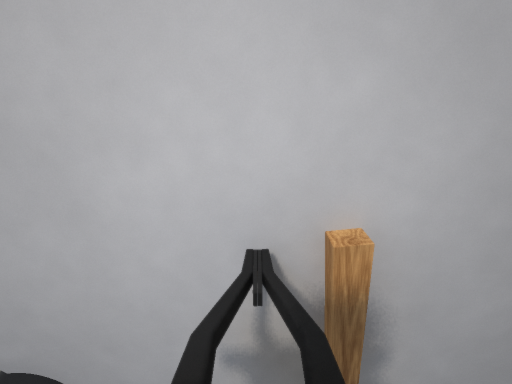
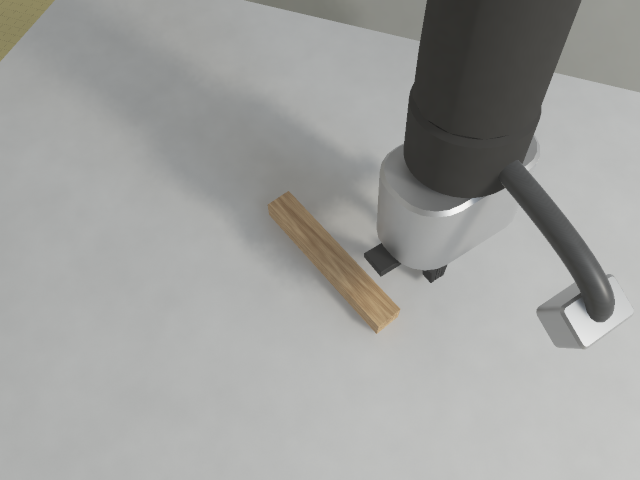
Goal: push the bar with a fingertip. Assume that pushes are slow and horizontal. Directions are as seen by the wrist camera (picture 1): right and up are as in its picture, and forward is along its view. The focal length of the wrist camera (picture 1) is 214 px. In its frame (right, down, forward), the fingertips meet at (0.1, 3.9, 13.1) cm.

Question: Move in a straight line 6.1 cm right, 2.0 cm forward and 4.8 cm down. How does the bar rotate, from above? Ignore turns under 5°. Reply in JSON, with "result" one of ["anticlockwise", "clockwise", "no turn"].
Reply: {"result": "clockwise"}

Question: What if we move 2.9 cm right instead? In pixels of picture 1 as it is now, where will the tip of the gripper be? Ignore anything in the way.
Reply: (304, 255)
